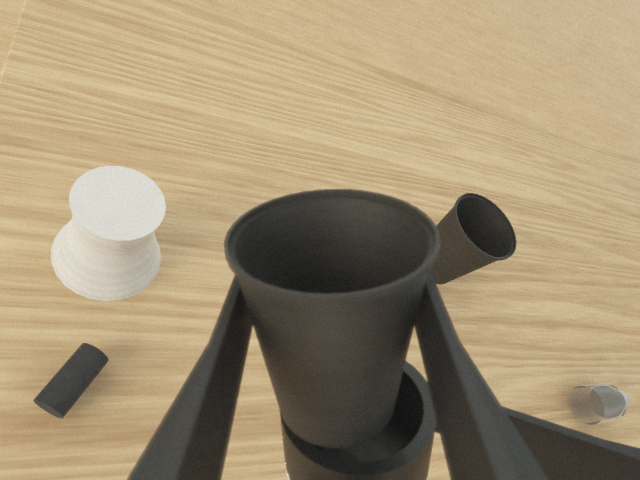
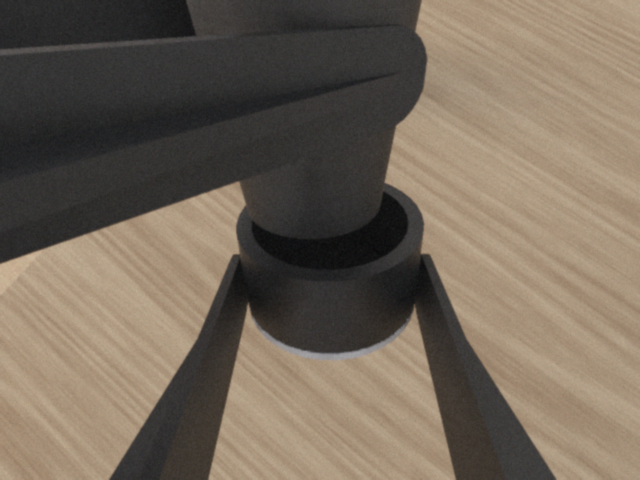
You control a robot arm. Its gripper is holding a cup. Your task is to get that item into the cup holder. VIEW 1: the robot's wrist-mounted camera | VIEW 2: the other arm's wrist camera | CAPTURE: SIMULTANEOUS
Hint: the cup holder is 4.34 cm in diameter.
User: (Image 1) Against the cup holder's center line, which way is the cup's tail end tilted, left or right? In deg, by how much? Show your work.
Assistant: Tip at x=336, y=396
50 mm back along its center line: x=332, y=270
If it were straight, that would be at x=335, y=272
The difference has a component of 3.1 px left
At about 3.65 px/mm, that's 3.1 / 3.65 = 0.8 mm
Its tail end leans asin(0.8 / 50) = 1° that way, so its tip points right
So: 1° left
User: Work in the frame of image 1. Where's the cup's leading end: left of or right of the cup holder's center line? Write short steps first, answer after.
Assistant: Tip at x=336, y=396, cup holder at x=357, y=401
Gap along the axis ≈ 2.8 mm
Pushed straight in, it lands at x=336, y=402
Its miss has a component of 20.9 px left
Scale that way ≈ 3.01 px/mm
Offset = 20.9 / 3.01 = 6.9 mm
So: Left
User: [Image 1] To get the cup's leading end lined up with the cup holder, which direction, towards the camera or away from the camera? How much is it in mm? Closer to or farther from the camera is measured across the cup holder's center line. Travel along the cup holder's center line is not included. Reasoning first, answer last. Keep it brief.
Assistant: Image 1: tip at x=336, y=396, cup holder at x=357, y=401
Image 2: tip at x=313, y=200, cup holder at x=329, y=218
Let g be the gap along the axis, d the offset away from image 1's camera, and s the offset to the right in image 1
s ≈ -6.9 mm
In image 1 it looks 1.0 mm out along the axis: 0.64 g + 0.77 d + 0.03 s = 1.0
In image 2 it looks -4.4 mm across the axis (right is positive): 0.85 d + 0.53 s = -4.4
Solving: g = 2.9 mm, d = -0.9 mm
So: 0.9 mm away
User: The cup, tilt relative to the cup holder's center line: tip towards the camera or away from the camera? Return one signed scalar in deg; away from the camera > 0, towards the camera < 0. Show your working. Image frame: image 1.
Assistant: If it were straight, the cup would be seen about 40° from end-on
It's seen about 41° from end-on
Its tail end leans 41 - 40 = 1° away from the camera, so its tip points towards the camera
So: -1
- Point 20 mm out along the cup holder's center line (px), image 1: x=358, y=357
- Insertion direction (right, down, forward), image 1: [0.02, 0.86, 0.51]
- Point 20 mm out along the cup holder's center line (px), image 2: x=327, y=153
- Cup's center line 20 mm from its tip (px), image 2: x=310, y=133
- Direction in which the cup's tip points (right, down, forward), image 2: [0.03, 0.81, 0.58]
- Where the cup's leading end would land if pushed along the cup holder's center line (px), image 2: x=314, y=208
